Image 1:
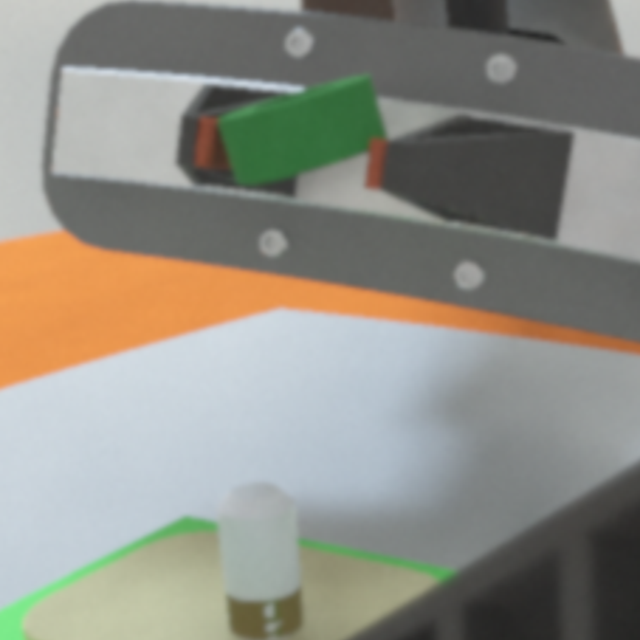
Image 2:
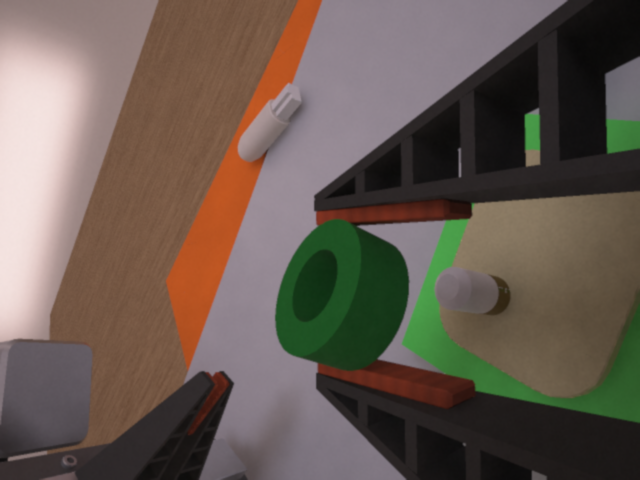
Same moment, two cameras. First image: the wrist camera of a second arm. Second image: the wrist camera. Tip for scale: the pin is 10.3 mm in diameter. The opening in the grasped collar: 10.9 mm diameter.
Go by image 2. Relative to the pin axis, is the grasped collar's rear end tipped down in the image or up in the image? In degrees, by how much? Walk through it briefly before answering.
Leading end at [361, 303]
10 mm back along its center line: [308, 282]
If it were straight, that would be at [309, 297]
The difference has a component of 13.9 px up in the image
At about 7.17 px/mm, that's 13.9 / 7.17 = 1.9 mm
Its rear end leans asin(1.9 / 10) = 11° that way, so its leading end points down in the image
=> 11 degrees up

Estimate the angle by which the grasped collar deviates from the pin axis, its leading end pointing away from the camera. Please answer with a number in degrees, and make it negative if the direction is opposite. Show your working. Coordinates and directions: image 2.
Leading end at [361, 303]
10 mm back along its center line: [308, 282]
If it were straight, that would be at [309, 297]
The difference has a component of 5.1 px farther from the camera
At about 4.28 px/mm, that's 5.1 / 4.28 = 1.2 mm
Its rear end leans asin(1.2 / 10) = 7° that way, so its leading end points closer to the camera
=> -7

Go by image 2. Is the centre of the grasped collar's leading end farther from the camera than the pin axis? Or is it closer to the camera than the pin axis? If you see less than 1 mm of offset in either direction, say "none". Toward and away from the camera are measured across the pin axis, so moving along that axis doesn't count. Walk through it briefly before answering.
Image 2: leading end at [361, 303], pin at [447, 287]
Image 1: leading end at [313, 161], pin at [254, 490]
Let g be the gap along the axis, d the offset away from image 2's camera, and s the offset downward in image 2
s ≈ 5.4 mm
In image 2 it looks 12.0 mm out along the axis: 0.59 g + 0.81 d - 0.03 s = 12.0
In image 1 it looks 42.3 mm out along the axis: 0.95 g - 0.3 d - 0.14 s = 42.3
Solving: g = 40.7 mm, d = -14.6 mm
=> Closer
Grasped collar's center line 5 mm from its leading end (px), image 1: [302, 125]
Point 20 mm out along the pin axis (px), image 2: [388, 276]
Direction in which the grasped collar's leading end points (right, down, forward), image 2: [0.80, 0.36, 0.48]
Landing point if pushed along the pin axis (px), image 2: [503, 321]
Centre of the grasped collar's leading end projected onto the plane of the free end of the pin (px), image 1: [331, 457]

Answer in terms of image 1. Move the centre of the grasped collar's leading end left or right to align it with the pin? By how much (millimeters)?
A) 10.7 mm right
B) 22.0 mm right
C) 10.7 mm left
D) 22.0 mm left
C

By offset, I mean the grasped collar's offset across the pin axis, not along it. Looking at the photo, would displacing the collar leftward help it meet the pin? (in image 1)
Yes
